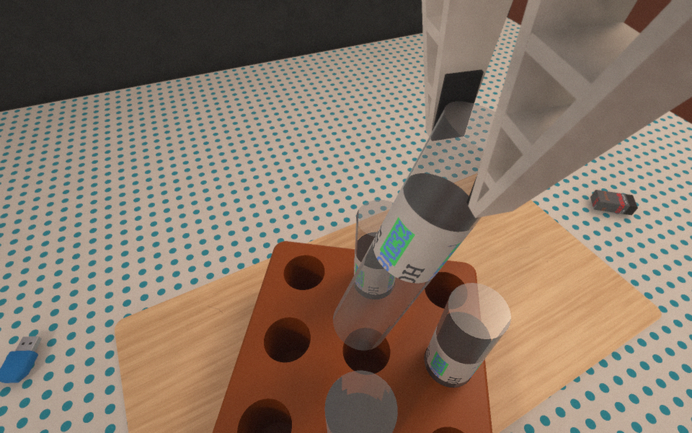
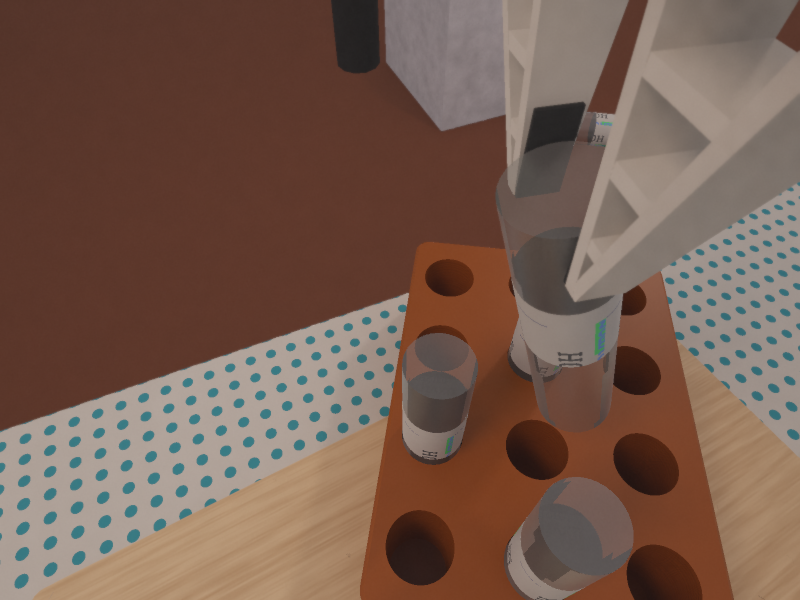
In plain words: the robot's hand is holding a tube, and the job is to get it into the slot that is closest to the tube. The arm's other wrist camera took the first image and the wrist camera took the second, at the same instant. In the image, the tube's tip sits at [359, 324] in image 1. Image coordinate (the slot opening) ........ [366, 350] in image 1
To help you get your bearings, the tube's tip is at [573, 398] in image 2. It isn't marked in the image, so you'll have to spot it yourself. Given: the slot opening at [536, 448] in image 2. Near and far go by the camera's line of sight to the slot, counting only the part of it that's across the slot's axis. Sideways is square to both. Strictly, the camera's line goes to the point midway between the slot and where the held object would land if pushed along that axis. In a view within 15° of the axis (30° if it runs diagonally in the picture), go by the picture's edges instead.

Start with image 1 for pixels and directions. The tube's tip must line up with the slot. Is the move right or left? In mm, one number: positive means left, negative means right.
-5.6
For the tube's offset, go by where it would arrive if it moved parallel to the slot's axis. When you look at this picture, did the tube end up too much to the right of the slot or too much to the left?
left
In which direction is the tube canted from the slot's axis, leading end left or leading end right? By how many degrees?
Left, 16°
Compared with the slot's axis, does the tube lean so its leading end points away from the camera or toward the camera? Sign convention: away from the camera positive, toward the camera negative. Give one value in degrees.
-6
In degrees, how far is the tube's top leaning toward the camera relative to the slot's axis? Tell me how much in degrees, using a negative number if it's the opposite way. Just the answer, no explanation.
-6
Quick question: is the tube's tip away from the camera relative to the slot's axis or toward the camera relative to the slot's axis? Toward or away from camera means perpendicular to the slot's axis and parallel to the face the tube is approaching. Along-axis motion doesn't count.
Toward
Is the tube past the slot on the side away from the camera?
No
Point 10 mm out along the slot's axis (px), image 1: [367, 343]
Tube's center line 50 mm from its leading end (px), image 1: [395, 268]
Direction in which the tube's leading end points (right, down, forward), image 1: [-0.29, 0.67, 0.68]
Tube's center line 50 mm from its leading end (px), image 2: [570, 341]
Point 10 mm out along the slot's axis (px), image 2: [541, 440]
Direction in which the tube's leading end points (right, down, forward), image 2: [0.29, 0.53, 0.79]
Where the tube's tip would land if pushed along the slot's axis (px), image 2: [548, 440]
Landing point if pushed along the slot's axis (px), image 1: [356, 356]
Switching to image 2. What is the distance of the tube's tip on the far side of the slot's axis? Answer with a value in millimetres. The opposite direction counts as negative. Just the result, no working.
6.8
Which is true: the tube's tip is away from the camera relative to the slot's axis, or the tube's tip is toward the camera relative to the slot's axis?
Away
